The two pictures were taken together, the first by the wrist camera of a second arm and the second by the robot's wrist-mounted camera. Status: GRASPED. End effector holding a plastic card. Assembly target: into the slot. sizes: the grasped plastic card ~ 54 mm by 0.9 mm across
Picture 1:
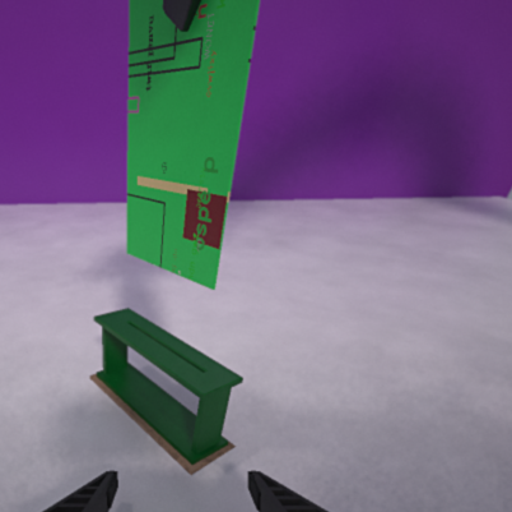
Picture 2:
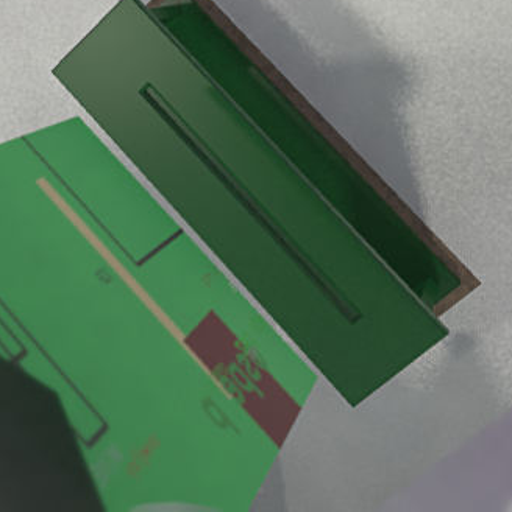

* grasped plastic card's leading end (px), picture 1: (165, 269)
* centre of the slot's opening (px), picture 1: (162, 343)
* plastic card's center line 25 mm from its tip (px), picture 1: (170, 200)
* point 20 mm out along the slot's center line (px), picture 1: (165, 301)
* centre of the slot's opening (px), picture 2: (247, 200)
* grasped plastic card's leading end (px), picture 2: (192, 243)
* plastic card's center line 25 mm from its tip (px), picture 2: (145, 283)
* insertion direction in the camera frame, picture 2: [0.40, -0.09, 0.91]
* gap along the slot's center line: 33.7 mm
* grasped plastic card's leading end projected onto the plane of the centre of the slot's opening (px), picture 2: (241, 203)
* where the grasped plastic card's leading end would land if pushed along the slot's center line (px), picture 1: (160, 344)
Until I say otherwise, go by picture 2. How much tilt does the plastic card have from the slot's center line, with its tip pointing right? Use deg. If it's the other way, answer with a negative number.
0.0
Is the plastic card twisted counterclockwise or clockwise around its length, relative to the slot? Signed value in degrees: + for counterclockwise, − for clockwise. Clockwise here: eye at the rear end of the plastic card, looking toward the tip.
0.7
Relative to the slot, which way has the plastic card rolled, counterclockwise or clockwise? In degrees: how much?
0.7° counterclockwise
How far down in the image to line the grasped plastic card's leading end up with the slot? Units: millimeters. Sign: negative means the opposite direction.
-0.6
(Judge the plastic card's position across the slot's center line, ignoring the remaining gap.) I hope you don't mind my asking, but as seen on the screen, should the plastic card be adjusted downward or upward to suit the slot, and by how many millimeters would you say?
Upward, 0.6 mm
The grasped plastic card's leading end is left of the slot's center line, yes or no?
yes
